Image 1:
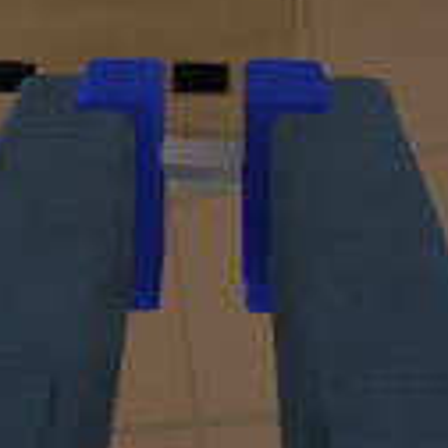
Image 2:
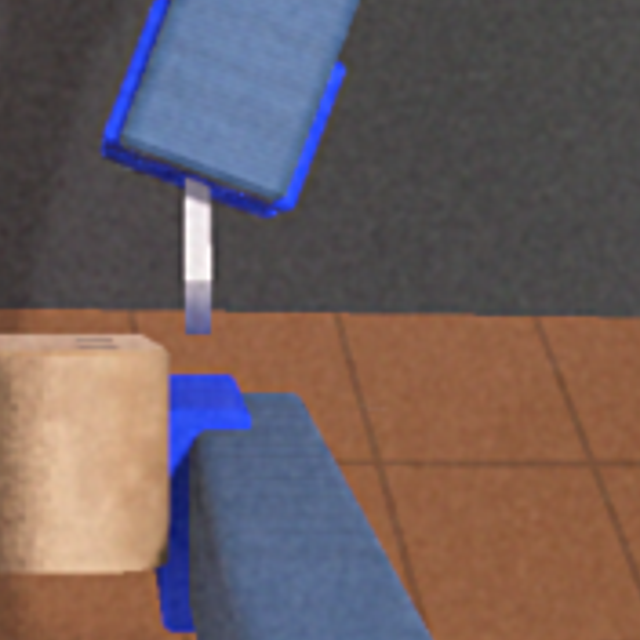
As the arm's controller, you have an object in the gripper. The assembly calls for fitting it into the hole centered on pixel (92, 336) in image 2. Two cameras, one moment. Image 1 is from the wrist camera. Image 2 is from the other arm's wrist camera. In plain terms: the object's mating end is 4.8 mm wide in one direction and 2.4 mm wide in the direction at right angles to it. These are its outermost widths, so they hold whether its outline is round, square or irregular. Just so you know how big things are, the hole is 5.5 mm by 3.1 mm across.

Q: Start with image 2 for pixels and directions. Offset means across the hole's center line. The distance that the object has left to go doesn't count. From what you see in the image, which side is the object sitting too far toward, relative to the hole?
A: The right

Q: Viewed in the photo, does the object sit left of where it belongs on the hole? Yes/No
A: No

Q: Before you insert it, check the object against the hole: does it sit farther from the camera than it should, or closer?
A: Farther
